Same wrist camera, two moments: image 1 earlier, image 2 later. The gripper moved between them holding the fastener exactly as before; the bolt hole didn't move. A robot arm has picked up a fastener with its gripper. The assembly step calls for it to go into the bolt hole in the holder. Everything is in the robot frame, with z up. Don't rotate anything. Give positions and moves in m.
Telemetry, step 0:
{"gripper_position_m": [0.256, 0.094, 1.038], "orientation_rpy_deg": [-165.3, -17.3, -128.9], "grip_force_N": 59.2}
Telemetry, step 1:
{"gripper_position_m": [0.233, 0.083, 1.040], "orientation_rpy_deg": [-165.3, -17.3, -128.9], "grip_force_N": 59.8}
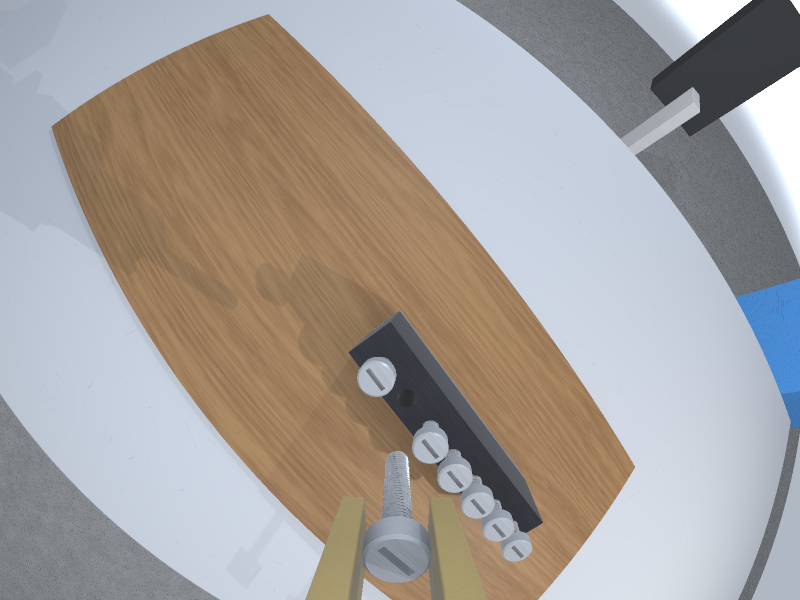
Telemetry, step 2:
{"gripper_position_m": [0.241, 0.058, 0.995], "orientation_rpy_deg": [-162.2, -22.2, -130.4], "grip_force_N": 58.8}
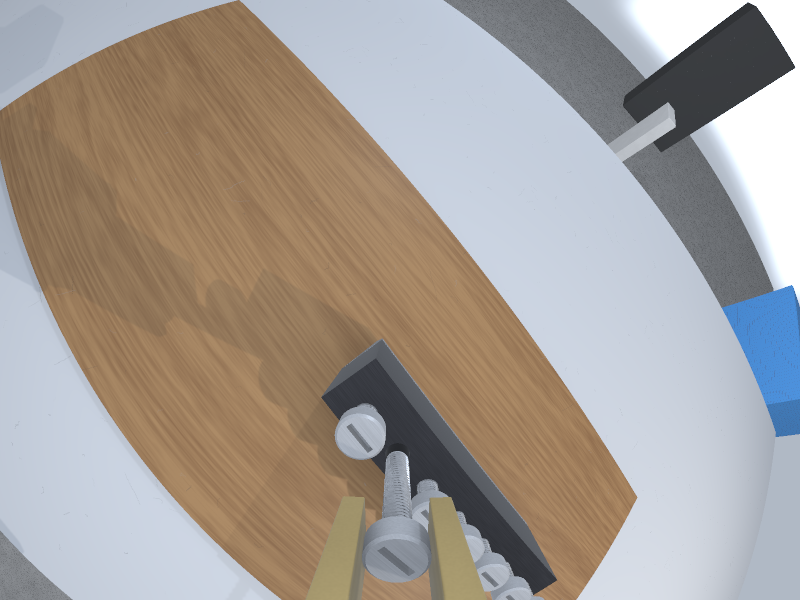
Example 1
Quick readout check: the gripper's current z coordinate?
0.995

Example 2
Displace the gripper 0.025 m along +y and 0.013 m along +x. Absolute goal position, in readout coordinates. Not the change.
[0.254, 0.083, 0.995]
